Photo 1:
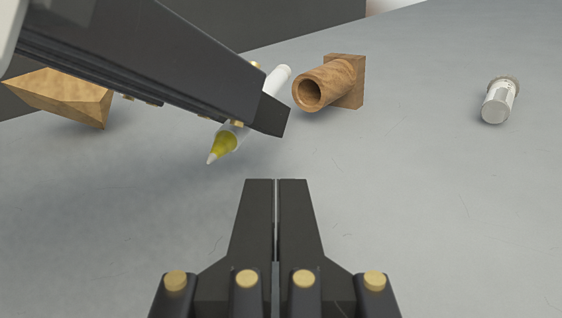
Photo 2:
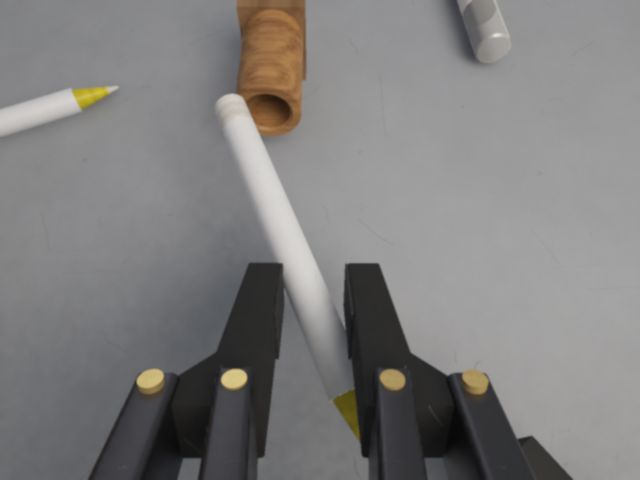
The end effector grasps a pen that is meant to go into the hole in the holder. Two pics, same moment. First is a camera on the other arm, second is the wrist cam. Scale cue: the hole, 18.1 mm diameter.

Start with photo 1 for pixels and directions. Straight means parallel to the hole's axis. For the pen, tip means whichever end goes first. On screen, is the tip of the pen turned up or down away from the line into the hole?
up
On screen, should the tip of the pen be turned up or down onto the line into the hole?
down
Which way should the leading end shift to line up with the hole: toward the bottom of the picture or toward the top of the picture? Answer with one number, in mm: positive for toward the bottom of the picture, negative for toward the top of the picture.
18.8
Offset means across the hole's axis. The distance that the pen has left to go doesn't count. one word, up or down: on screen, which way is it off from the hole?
up
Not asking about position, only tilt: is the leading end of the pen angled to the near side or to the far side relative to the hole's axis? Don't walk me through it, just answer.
Far side
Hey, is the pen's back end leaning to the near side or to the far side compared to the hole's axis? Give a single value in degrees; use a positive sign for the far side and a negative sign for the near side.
-19
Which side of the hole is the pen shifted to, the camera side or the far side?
The far side, 3.4 mm.
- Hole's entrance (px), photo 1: [308, 93]
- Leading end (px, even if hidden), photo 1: [283, 72]
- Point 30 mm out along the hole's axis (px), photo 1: [282, 106]
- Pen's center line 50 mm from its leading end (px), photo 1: [262, 97]
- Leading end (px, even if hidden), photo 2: [229, 104]
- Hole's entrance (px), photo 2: [267, 113]
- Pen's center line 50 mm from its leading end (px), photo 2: [276, 218]
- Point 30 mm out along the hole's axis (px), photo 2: [263, 174]
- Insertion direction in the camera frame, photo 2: [0.00, -0.88, 0.48]
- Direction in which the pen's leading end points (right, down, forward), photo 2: [-0.38, -0.82, 0.43]
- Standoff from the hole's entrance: 11.1 mm
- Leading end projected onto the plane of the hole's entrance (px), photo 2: [232, 82]
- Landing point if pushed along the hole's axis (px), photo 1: [292, 68]
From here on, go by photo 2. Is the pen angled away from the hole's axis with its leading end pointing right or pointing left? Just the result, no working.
Left
